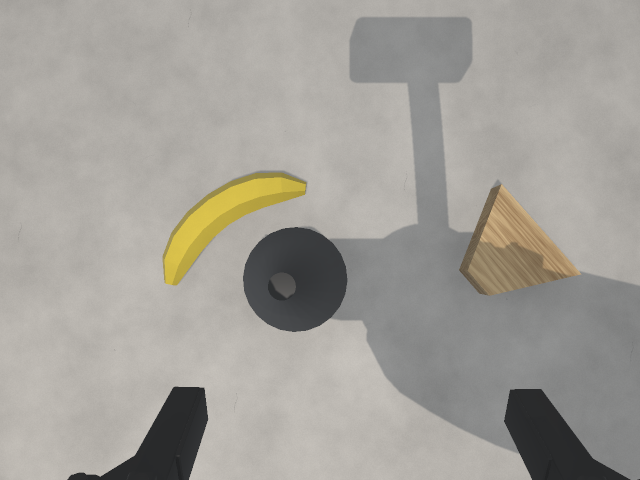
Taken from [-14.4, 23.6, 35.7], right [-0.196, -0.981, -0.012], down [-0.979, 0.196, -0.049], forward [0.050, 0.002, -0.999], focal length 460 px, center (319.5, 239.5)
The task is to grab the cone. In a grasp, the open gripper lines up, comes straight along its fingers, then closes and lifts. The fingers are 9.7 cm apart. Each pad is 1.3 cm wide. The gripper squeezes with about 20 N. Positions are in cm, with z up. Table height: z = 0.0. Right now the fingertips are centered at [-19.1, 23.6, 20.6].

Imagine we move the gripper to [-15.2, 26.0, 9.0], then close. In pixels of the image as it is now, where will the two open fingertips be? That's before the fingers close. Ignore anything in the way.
[204, 283] and [372, 284]

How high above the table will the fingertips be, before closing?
9.0 cm

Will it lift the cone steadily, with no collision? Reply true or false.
true

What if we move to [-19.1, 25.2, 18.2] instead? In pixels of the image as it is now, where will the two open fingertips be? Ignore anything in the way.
[179, 392] and [438, 394]

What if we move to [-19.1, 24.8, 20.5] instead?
[168, 410] and [467, 412]
